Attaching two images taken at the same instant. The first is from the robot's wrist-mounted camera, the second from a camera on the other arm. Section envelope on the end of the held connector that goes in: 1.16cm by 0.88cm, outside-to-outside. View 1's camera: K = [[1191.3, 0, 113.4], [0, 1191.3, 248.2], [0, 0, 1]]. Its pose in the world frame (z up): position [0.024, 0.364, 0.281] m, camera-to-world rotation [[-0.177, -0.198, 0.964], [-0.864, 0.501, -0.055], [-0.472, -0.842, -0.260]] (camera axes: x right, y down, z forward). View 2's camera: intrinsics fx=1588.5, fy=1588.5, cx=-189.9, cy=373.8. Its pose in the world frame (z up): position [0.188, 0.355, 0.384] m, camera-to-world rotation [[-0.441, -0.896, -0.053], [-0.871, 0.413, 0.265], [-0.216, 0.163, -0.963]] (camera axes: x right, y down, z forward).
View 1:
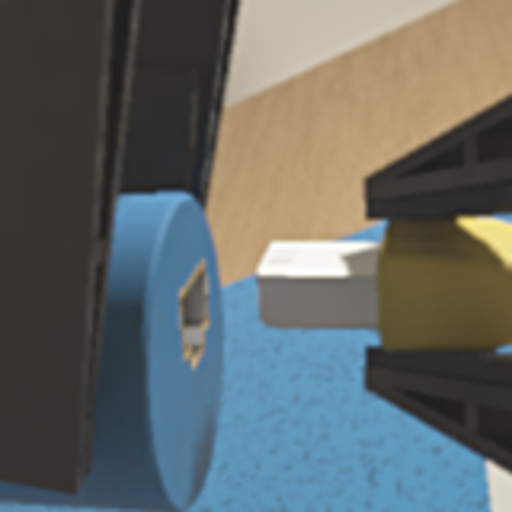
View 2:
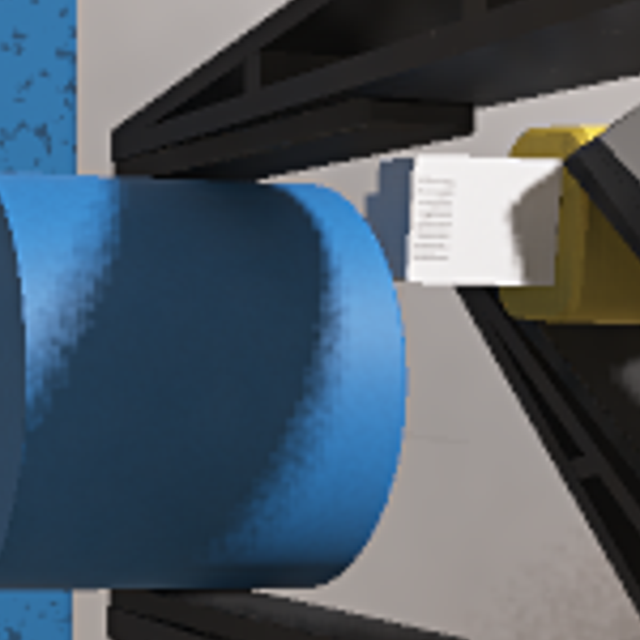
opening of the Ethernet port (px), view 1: (194, 309)
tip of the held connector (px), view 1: (265, 282)
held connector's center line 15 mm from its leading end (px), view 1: (383, 282)
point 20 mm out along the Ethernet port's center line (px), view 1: (361, 311)
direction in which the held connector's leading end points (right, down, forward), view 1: [-0.95, 0.00, 0.30]
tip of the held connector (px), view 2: (392, 218)
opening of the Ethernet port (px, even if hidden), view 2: (326, 354)
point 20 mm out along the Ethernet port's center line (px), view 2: (523, 358)
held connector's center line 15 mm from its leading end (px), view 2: (538, 223)
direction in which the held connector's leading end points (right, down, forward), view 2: [-0.99, -0.02, -0.17]
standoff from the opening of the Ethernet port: 6.4 mm
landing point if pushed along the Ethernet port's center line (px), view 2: (327, 216)
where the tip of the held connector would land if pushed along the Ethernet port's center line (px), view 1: (216, 281)

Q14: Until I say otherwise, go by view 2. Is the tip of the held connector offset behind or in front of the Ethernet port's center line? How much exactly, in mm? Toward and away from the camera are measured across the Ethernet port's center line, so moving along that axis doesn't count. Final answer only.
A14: 1.0 mm behind

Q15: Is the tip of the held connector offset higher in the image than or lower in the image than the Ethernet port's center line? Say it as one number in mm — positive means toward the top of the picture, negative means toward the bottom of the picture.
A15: 12.7

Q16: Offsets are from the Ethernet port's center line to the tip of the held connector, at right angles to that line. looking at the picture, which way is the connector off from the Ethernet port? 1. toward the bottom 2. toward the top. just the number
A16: 2
